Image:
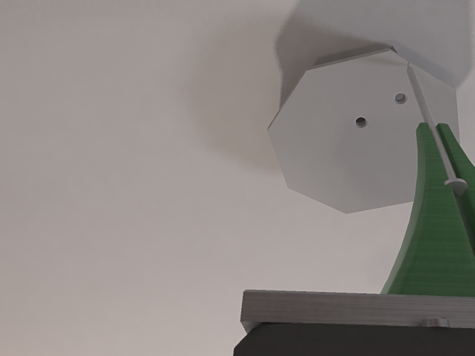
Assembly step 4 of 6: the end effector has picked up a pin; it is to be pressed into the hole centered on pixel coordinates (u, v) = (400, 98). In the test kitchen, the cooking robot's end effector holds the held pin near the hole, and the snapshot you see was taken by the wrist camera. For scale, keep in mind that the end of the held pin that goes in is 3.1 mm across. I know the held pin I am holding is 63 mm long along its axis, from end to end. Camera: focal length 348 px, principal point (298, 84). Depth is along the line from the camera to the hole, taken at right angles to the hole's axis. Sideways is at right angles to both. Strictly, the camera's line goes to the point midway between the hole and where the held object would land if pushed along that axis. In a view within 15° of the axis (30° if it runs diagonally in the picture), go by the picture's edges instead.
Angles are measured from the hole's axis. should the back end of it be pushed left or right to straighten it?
right

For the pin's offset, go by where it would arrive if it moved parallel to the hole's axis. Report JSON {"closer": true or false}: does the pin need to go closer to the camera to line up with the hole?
{"closer": false}

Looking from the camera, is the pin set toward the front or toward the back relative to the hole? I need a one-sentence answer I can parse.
It is set toward the front.

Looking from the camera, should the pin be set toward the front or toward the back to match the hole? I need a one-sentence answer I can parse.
It should be set toward the back.

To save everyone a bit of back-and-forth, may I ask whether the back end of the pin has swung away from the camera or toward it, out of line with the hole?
Away

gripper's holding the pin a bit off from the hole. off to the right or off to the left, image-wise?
to the right
